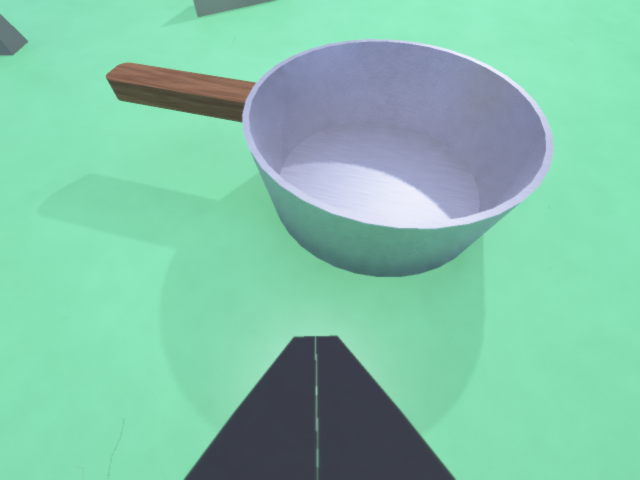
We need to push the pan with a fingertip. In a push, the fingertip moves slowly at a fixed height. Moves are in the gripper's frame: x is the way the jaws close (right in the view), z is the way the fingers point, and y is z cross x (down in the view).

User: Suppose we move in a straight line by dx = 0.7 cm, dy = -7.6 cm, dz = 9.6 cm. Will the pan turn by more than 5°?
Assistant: Yes.
